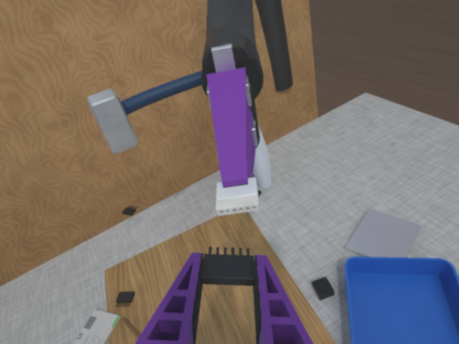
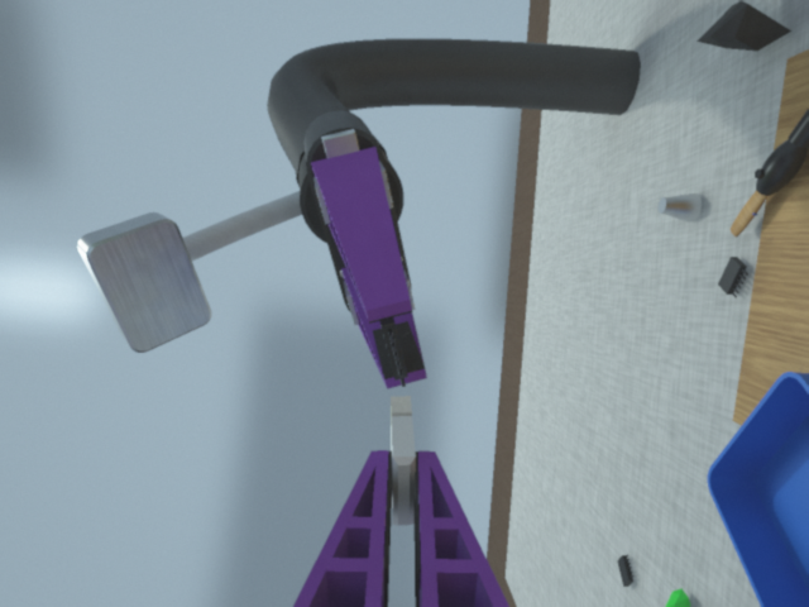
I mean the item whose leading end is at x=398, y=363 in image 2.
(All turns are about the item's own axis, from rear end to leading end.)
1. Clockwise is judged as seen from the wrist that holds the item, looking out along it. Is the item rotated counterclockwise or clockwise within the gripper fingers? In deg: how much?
0°

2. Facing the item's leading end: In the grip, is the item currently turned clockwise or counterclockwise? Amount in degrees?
0°
